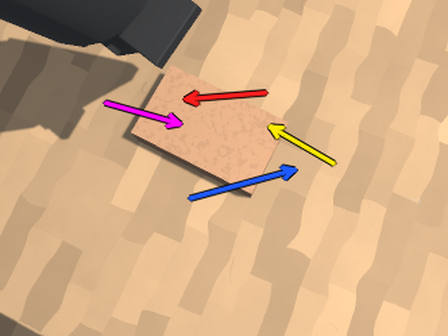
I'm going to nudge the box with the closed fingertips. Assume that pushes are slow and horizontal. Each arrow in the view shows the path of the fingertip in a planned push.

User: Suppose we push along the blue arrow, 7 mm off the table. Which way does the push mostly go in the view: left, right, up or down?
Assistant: right

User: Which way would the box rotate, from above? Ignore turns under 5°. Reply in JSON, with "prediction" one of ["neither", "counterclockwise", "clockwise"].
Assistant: {"prediction": "counterclockwise"}
